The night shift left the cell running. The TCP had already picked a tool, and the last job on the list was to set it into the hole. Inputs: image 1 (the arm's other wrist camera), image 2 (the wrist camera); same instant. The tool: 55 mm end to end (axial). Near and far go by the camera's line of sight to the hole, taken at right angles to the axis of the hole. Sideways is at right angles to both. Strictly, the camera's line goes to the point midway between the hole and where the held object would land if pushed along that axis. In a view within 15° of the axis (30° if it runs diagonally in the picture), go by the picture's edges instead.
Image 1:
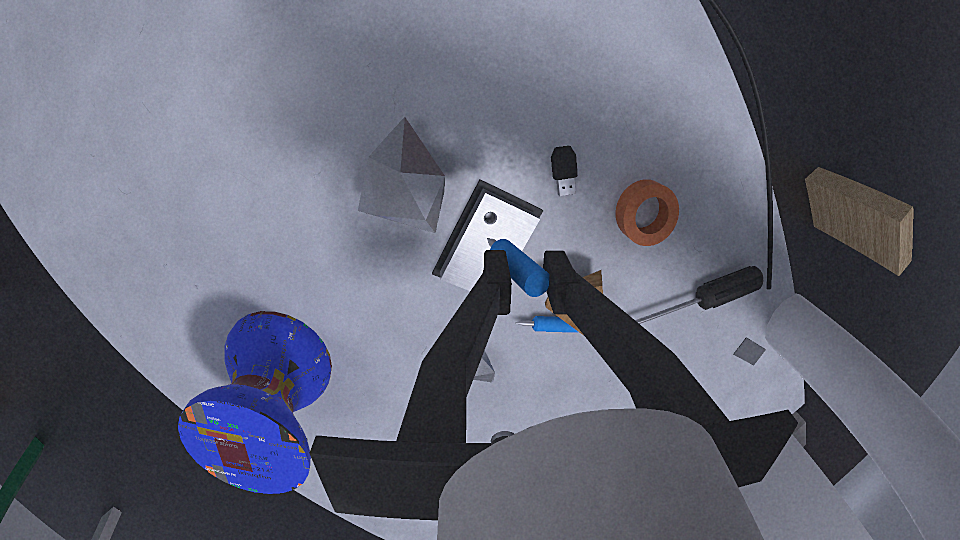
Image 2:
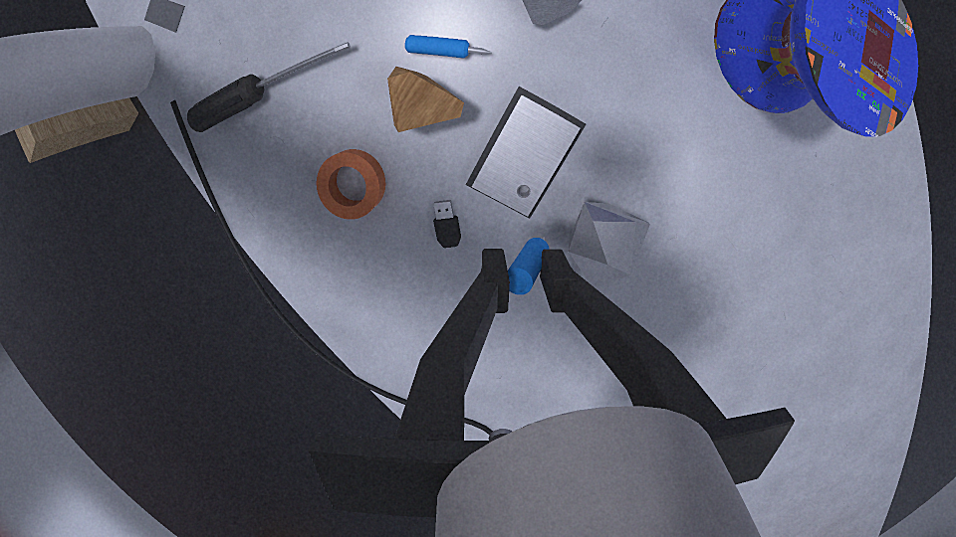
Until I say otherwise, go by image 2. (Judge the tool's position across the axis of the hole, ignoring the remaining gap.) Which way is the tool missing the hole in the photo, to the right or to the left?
It's missing it to the right.

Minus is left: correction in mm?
-9.1 mm

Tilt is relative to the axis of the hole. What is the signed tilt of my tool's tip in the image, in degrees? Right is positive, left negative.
14°

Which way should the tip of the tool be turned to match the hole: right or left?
Left

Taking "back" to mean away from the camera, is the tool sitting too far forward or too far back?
too far back

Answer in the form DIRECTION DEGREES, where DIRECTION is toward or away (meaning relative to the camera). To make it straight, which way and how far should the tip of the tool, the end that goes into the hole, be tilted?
toward 2

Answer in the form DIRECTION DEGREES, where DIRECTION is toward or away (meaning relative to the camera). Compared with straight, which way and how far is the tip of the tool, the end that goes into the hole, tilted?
away 2
